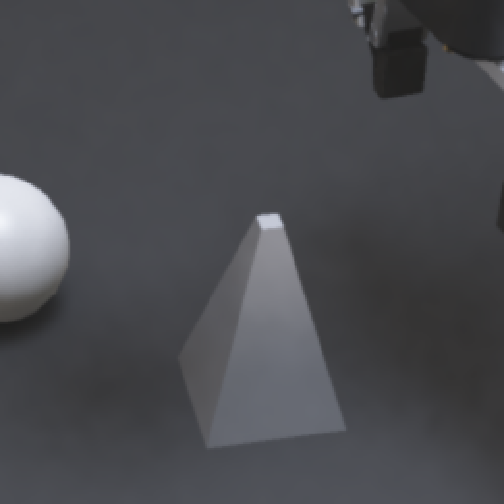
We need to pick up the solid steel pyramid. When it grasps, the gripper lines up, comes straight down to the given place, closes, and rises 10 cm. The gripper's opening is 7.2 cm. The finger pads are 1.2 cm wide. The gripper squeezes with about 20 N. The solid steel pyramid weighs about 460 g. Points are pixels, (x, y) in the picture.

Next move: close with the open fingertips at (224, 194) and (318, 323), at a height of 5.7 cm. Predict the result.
It's held firmly, and lifts cleanly.
